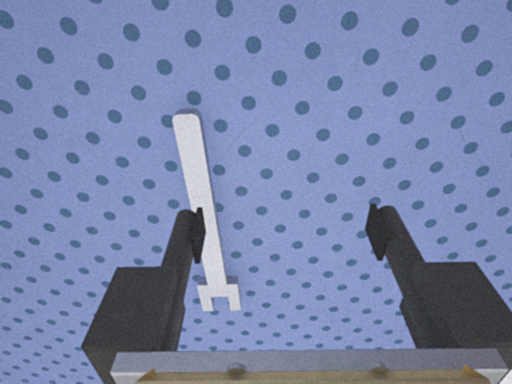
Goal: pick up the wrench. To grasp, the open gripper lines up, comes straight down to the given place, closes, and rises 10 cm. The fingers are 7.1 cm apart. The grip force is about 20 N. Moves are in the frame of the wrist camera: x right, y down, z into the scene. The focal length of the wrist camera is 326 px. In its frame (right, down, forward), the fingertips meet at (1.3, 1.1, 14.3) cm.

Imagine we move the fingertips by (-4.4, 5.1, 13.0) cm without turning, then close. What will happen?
It's held firmly, and lifts cleanly.

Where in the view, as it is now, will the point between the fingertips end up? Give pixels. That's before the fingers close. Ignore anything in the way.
(219, 266)

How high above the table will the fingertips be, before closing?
0.6 cm
